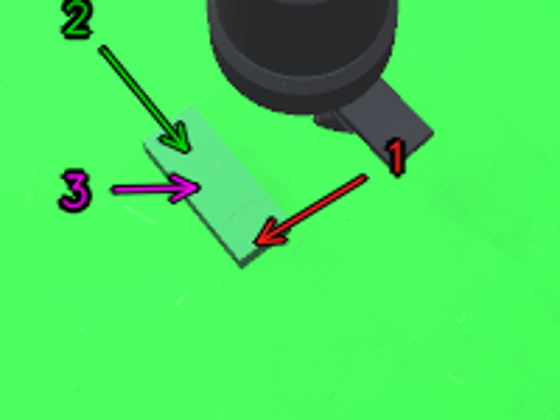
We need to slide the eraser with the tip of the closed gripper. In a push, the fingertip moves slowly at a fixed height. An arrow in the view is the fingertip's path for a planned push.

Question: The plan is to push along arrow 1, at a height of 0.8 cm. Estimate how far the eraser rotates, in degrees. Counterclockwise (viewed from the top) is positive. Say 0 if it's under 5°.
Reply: -32
